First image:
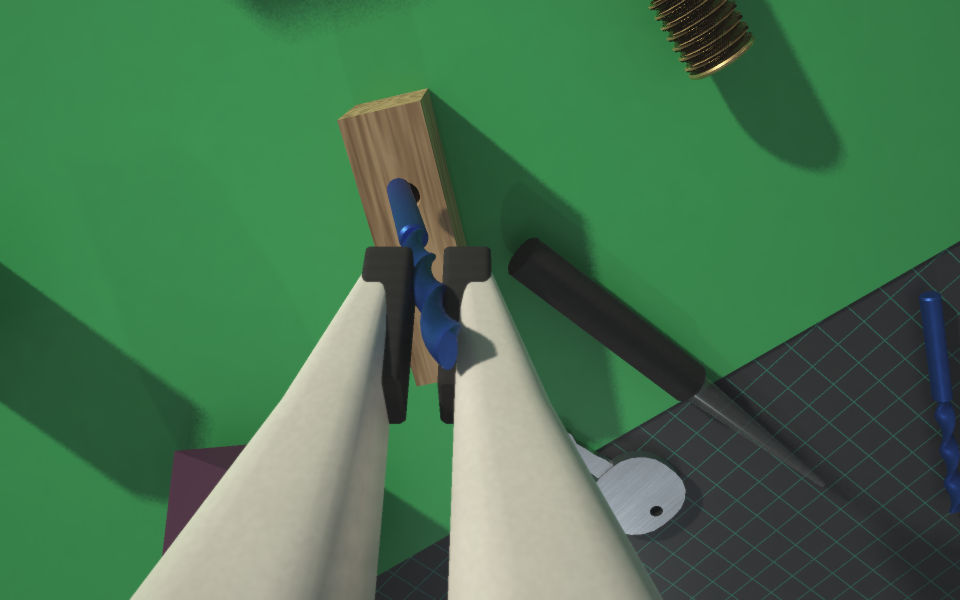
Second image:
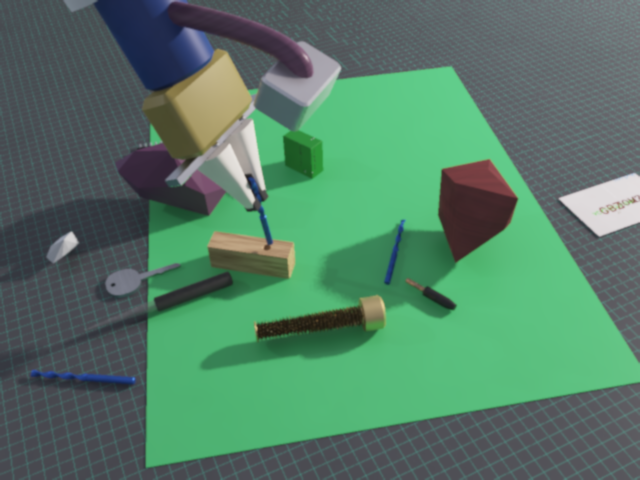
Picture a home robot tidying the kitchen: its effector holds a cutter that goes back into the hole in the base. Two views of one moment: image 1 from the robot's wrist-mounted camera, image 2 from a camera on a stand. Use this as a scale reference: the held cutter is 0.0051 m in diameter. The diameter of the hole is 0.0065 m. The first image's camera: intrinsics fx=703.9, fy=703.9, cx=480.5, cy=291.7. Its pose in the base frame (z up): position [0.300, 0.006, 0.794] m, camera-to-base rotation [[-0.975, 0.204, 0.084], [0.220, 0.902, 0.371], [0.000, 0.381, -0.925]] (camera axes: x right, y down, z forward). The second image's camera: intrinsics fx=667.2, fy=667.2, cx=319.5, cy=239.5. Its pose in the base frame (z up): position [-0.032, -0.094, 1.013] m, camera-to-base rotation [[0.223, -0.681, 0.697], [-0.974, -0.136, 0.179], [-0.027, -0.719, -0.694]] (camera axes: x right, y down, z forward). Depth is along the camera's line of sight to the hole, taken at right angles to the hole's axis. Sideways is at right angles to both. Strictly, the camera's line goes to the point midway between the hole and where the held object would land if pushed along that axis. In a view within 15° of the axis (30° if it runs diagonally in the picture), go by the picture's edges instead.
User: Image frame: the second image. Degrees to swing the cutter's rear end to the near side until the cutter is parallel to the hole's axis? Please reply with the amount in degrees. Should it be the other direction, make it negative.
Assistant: -9
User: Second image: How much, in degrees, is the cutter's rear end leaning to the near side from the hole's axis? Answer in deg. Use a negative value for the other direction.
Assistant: 9
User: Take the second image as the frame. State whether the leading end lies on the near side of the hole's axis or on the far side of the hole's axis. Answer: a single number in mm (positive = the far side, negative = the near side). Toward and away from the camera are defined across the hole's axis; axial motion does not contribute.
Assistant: -1.1
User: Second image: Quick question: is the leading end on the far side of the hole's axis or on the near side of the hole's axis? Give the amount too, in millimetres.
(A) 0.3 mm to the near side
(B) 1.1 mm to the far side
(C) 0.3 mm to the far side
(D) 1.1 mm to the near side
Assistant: D
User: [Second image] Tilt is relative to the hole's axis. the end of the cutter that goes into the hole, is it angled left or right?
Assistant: right
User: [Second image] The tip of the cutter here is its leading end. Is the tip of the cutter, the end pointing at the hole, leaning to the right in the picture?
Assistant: Yes
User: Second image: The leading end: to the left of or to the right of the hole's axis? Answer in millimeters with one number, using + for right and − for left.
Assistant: 3.0
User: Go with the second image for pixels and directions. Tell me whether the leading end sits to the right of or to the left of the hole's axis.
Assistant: Right
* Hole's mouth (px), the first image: (405, 196)
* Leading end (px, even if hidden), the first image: (398, 189)
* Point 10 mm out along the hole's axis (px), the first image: (400, 209)
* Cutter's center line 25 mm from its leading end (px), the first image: (409, 223)
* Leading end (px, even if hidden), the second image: (270, 242)
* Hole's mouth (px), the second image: (266, 247)
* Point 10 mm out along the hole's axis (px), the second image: (265, 238)
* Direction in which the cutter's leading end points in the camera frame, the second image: [0.11, 0.59, 0.80]
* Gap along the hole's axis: 5.5 mm
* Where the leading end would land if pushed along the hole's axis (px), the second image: (270, 247)
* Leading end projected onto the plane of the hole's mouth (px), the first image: (401, 183)
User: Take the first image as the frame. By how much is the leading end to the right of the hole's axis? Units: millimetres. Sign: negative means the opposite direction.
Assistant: -2.0
